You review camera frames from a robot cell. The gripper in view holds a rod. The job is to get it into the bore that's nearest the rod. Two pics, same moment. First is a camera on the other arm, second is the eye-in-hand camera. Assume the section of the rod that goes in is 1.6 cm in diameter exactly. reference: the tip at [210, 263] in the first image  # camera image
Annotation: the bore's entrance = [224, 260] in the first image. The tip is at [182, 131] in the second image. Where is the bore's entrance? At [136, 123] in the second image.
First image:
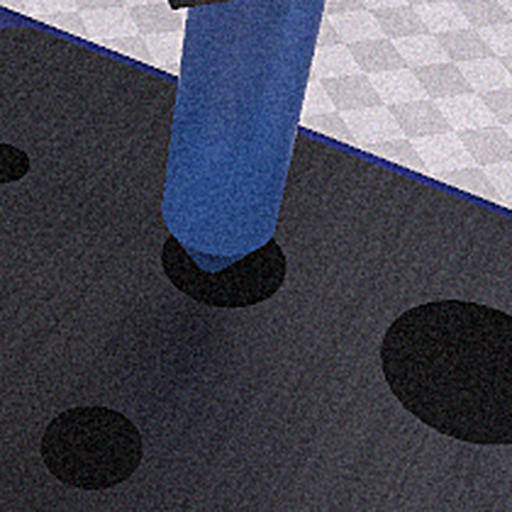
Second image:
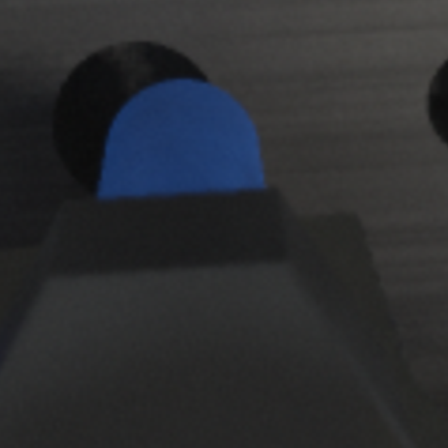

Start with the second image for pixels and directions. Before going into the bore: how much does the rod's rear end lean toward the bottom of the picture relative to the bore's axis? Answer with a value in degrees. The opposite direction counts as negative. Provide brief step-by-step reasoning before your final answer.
Tip at [182, 131]
50 mm back along its center line: [181, 281]
If it were straight, that would be at [189, 280]
The difference has a component of 0.5 px toward the bottom of the picture
At about 11.49 px/mm, that's 0.5 / 11.49 = 0.0 mm
Its rear end leans asin(0.0 / 50) = 0° that way
=> 0

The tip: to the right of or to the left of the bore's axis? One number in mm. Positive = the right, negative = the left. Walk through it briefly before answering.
Tip at [182, 131], bore at [136, 123]
Gap along the axis ≈ 3.8 mm
Pushed straight in, it lands at [182, 122]
Its miss has a component of 45.5 px to the right
Scale that way ≈ 8.97 px/mm
Offset = 45.5 / 8.97 = 5.1 mm
=> 5.1
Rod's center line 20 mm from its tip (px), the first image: [229, 157]
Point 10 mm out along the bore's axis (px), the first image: [232, 212]
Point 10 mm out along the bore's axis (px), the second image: [135, 146]
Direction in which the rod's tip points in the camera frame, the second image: [-0.07, -0.15, 0.99]
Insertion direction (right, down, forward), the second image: [-0.09, -0.15, 0.99]
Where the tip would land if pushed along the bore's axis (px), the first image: [207, 281]

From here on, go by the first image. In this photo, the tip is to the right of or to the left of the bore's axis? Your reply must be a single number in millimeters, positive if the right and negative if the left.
-1.9

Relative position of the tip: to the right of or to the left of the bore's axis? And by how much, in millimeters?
Left, 1.9 mm
